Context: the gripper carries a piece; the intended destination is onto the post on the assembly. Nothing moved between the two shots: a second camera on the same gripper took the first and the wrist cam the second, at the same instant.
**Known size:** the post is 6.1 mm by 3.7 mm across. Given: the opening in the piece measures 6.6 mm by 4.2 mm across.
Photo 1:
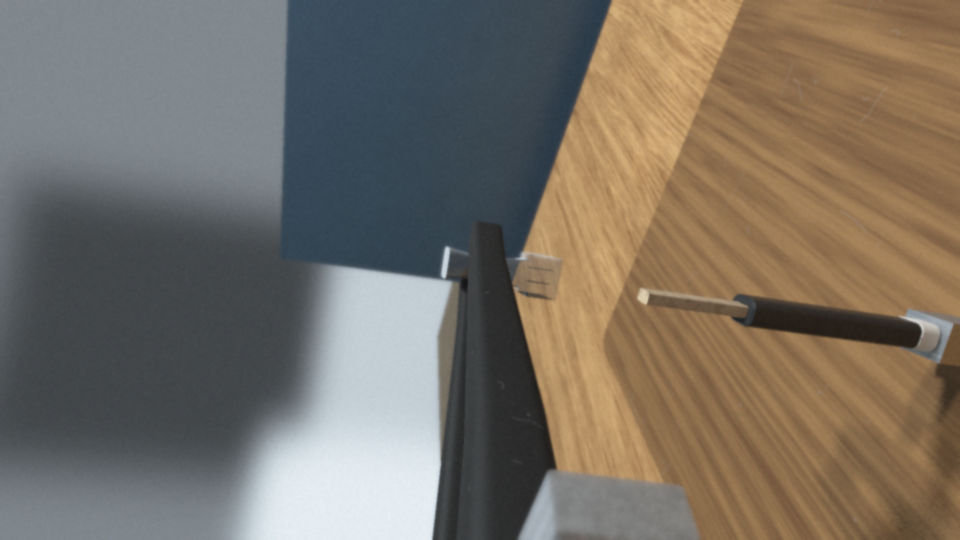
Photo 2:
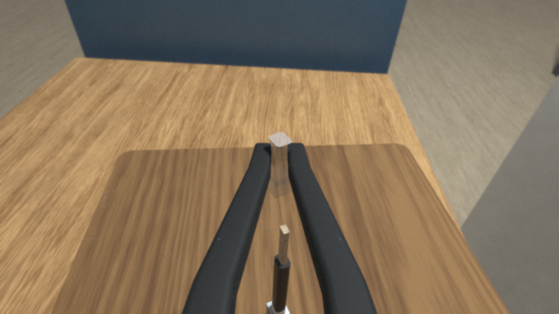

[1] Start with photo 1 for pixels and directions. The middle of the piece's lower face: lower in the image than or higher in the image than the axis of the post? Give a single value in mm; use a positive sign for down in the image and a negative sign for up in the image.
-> -1.7
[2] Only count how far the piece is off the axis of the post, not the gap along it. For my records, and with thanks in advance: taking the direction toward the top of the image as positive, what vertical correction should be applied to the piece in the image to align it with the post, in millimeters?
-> -1.7 mm
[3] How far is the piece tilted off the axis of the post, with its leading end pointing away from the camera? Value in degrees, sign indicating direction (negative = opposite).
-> 0.0
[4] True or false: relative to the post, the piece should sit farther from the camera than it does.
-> False
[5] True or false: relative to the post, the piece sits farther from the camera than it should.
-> True
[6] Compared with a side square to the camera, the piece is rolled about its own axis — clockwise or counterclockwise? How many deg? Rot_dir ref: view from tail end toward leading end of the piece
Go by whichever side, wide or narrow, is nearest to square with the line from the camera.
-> 4.0° clockwise
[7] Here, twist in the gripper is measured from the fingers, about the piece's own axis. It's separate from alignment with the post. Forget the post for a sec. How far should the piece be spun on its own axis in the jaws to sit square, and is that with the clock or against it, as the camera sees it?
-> 30.8 degrees with the clock
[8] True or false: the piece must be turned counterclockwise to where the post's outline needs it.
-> False
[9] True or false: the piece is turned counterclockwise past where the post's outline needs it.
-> True
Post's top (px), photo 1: (643, 296)
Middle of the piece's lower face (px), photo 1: (551, 277)
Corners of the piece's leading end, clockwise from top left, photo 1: (547, 255), (563, 259), (556, 301), (541, 293)
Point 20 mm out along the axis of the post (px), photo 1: (580, 287)
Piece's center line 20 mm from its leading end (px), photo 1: (488, 268)
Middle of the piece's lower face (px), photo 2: (277, 186)
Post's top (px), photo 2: (284, 229)
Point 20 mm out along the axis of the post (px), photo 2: (286, 206)
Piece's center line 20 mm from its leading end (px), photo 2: (279, 159)
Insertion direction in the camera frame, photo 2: [-0.04, 0.76, 0.65]
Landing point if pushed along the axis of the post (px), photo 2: (276, 215)
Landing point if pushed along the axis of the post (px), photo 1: (627, 288)
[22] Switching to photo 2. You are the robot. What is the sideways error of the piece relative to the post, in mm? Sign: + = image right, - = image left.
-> -5.4 mm
